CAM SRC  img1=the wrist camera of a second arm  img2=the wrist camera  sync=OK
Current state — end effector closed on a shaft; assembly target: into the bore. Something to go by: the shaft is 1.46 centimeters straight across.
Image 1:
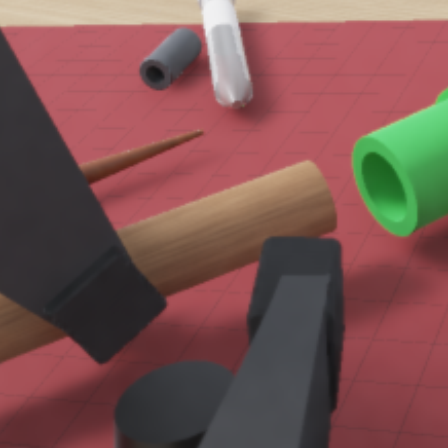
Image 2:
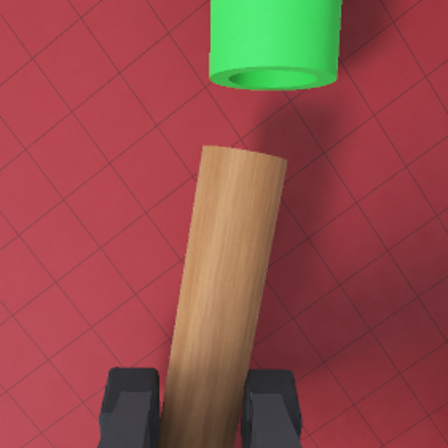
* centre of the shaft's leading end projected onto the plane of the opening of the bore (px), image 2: (247, 76)
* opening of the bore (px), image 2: (272, 79)
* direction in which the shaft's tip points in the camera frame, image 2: [0.16, -0.95, -0.26]
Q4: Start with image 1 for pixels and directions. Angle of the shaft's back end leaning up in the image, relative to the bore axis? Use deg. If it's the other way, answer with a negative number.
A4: 4
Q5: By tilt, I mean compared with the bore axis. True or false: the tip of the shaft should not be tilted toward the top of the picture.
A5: False
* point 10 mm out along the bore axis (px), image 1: (342, 207)
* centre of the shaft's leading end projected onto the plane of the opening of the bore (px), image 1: (369, 172)
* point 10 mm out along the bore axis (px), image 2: (270, 142)
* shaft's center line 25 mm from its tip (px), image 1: (198, 242)
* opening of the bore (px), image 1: (383, 187)
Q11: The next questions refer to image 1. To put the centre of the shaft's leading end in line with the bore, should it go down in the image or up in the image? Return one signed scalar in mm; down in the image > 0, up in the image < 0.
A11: 3.7
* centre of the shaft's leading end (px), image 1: (319, 196)
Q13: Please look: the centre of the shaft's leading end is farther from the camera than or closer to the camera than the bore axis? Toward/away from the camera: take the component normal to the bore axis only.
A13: farther
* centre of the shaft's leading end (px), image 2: (245, 153)
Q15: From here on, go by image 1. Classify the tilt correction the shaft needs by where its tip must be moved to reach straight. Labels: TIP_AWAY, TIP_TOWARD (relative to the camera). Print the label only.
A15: TIP_AWAY
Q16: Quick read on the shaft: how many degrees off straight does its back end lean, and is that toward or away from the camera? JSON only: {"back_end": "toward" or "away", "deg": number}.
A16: {"back_end": "away", "deg": 8}
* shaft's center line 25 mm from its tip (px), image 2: (220, 299)
